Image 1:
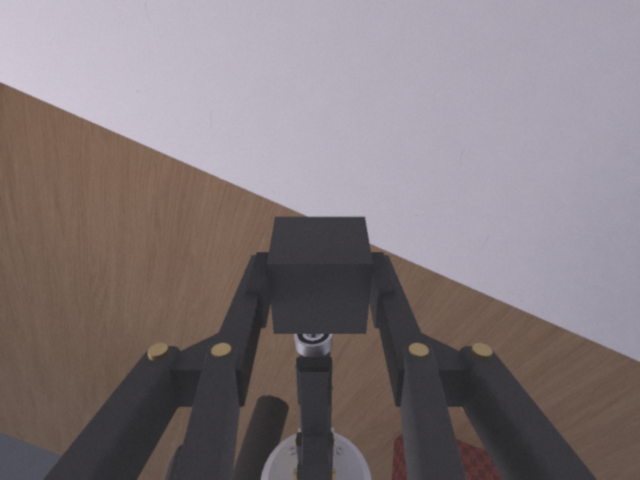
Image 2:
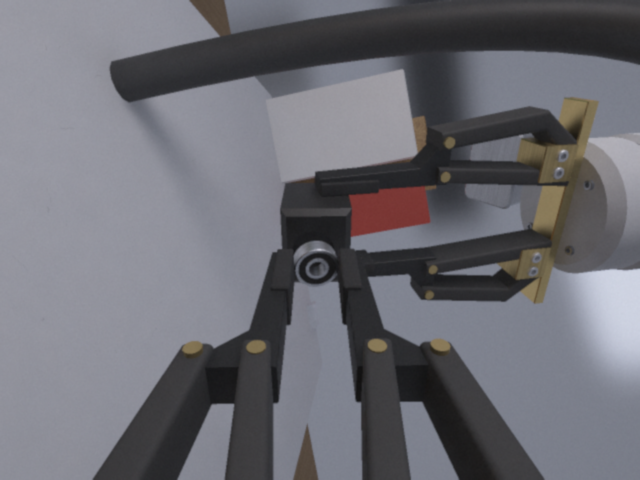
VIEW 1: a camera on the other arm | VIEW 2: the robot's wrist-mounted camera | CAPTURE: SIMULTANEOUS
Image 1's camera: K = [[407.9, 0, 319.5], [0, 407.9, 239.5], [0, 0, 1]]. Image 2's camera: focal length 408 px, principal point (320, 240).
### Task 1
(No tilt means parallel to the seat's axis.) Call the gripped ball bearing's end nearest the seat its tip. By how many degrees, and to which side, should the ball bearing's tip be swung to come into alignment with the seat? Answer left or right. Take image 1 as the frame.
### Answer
3.6 degrees, right
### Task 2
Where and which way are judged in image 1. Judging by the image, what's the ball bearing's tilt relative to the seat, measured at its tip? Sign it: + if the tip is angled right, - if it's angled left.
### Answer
-3.6°
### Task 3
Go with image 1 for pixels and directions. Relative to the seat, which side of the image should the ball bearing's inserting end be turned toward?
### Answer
Right
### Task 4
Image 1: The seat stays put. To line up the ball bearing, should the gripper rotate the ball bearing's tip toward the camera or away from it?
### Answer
Rotate the tip 8.7° toward the camera.
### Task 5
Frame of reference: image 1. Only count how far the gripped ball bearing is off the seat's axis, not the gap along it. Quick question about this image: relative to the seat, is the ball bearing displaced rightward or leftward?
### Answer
It's displaced leftward.
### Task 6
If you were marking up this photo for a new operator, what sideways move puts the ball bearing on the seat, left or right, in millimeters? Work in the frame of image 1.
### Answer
Right, 3 mm
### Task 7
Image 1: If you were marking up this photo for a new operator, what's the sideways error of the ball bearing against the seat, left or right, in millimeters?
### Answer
Left, 3 mm
